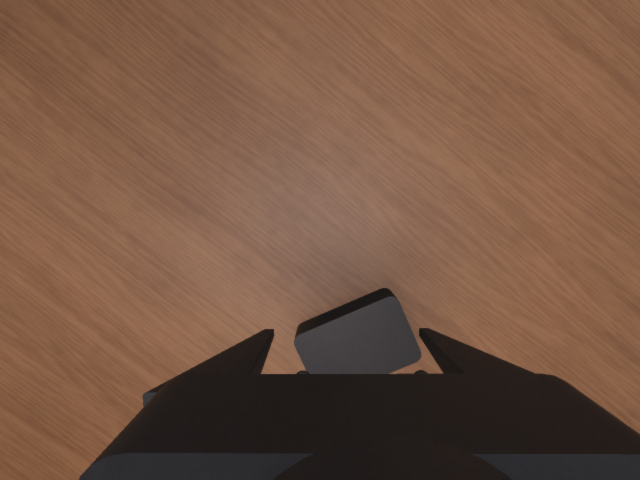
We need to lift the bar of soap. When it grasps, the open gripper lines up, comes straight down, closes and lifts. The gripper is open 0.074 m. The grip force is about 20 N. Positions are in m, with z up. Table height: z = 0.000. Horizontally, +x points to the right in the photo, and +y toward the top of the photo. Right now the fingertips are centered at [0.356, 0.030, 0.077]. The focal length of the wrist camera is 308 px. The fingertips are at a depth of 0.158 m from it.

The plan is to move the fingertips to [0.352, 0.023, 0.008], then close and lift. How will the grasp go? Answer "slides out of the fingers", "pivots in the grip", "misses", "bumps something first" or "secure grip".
bumps something first
